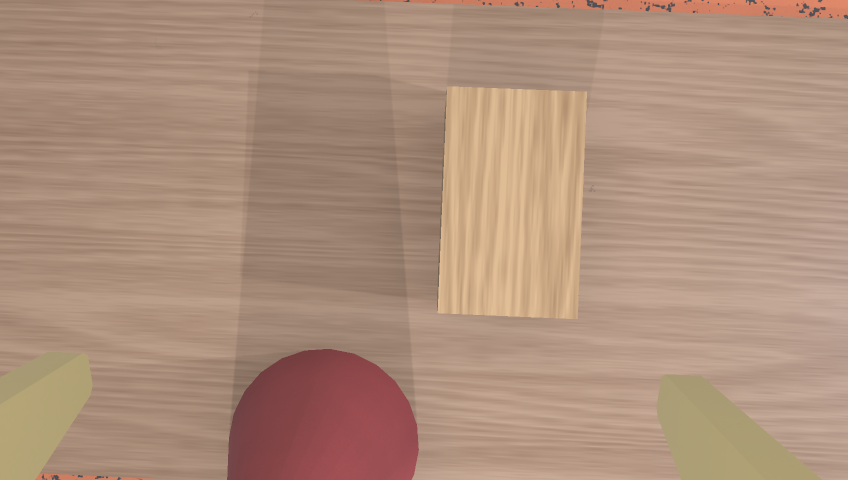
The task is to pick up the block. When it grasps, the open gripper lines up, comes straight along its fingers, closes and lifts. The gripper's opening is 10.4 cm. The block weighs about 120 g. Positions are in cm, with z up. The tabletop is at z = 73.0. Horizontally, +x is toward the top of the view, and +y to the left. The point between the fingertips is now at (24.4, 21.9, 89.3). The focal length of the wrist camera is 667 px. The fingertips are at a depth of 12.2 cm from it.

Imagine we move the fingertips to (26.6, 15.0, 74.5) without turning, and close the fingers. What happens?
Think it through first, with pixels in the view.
Open fingertips: (448, 248) and (707, 257)
Their height above the table: 1.5 cm
Way in: a finger hits the block at (438, 291).
Answer: A finger hits the block on the way in.
